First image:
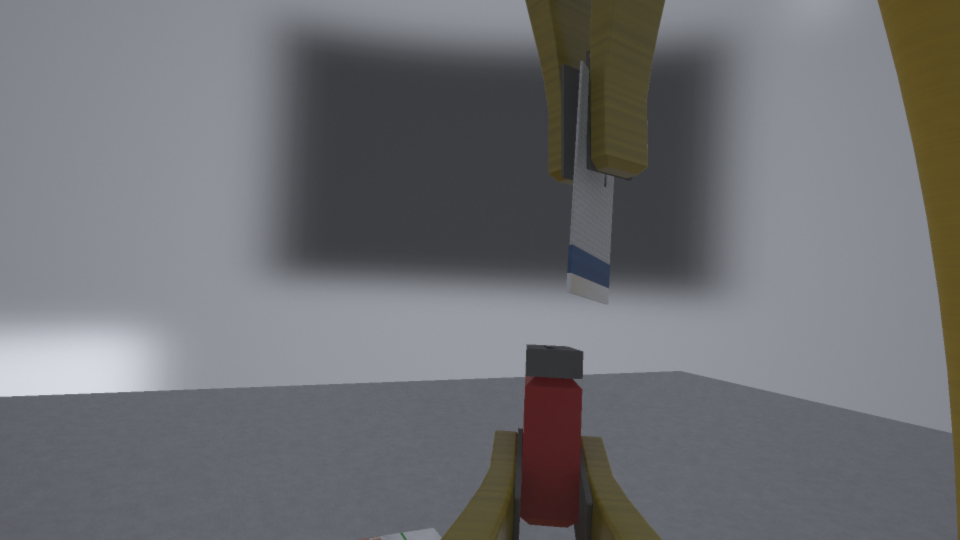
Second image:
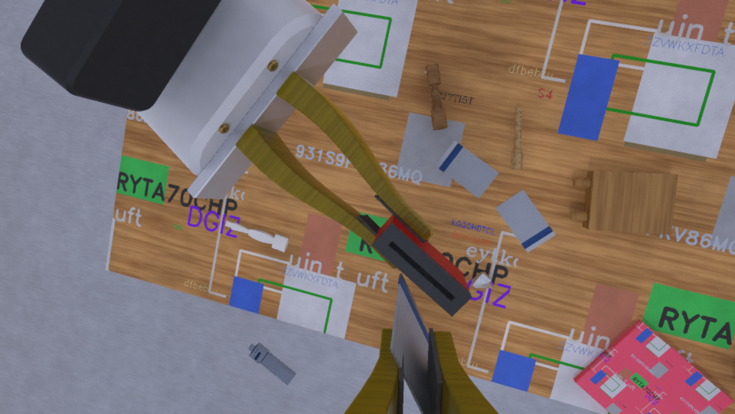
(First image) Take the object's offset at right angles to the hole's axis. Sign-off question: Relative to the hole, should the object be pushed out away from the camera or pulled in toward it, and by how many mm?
In toward the camera, 7 mm
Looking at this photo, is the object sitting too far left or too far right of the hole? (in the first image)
It's sitting too far right.
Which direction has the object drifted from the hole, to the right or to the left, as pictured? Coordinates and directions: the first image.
It has drifted to the right.
